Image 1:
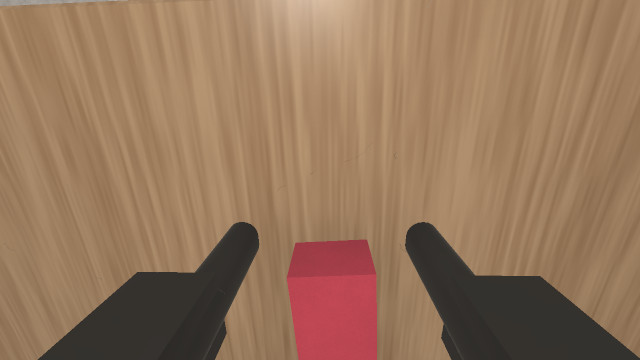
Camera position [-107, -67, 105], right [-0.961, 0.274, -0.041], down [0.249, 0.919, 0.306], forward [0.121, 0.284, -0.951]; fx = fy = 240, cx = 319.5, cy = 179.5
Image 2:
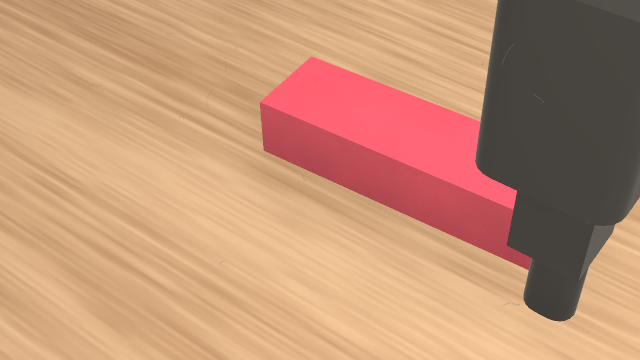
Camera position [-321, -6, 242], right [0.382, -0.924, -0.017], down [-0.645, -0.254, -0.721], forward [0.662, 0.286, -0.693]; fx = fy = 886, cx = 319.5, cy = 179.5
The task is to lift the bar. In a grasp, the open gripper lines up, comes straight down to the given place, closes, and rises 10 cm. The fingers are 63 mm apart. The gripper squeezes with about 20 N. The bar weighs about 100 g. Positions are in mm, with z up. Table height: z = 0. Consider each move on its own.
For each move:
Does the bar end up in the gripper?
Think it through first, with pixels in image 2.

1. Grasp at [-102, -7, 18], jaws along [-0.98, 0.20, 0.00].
Open fingertips: [542, 300] and [614, 184]
Their height above the table: 18 mm
Way in: clear.
The fingers overlap it by 7 mm from their tips.
They only catch its edge, so the first finger pushes it aside.
Answer: No

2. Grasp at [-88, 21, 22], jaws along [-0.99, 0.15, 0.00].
Open fingertips: [475, 239] and [543, 132]
Their height above the table: 22 mm
Way in: clear.
The fingers overlap it by 3 mm from their tips.
Width at the pads: 35 mm
Once gripped, the pads press on it about 5° from head-on.
Weight: about 100 g
Center of mass: [420, 158], 38 mm horizontally from the middle of where it's gripped
The pads can hold that.
Answer: Yes

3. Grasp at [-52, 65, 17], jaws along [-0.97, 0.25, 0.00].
Open fingertips: [377, 147] and [462, 66]
Their height above the table: 17 mm
Way in: a finger hits the bar at [368, 128].
Answer: No
